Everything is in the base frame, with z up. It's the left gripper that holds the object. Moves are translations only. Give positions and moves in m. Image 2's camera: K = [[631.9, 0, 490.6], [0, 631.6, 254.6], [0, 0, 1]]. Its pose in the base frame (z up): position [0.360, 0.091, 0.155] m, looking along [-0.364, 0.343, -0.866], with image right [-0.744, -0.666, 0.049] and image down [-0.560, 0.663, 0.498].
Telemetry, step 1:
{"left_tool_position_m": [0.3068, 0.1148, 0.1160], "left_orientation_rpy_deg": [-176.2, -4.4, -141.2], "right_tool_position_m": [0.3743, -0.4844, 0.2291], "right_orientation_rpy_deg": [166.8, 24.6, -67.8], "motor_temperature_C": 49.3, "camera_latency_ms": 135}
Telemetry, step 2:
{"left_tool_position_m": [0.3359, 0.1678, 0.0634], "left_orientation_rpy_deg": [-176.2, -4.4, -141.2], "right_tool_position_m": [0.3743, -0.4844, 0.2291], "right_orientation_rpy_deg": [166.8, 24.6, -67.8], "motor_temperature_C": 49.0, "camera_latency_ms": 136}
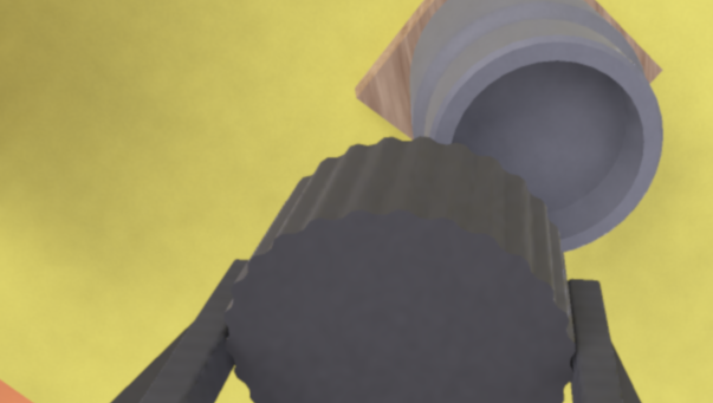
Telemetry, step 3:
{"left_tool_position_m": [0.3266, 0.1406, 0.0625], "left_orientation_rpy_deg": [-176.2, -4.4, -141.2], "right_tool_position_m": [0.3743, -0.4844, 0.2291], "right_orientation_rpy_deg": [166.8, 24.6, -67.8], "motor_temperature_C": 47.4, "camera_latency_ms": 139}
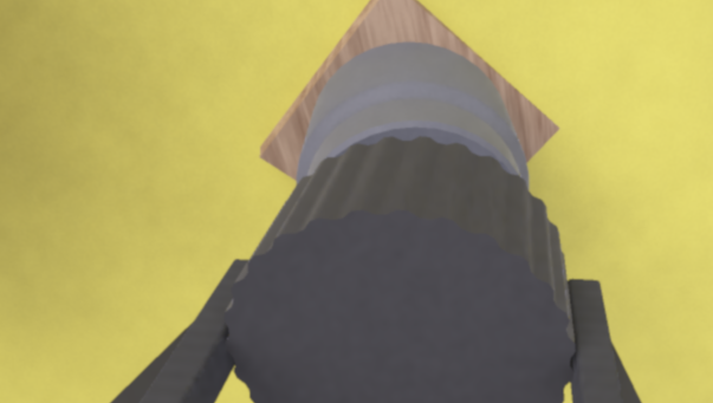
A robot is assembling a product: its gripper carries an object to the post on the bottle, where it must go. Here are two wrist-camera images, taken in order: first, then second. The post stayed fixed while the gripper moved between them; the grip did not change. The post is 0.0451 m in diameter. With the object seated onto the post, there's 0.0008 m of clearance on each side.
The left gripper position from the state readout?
[0.3266, 0.1406, 0.0625]
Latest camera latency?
139 ms
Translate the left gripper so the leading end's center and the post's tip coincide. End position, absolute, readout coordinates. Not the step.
[0.3280, 0.1406, 0.0491]
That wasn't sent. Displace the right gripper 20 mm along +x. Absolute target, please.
[0.3943, -0.4844, 0.2291]
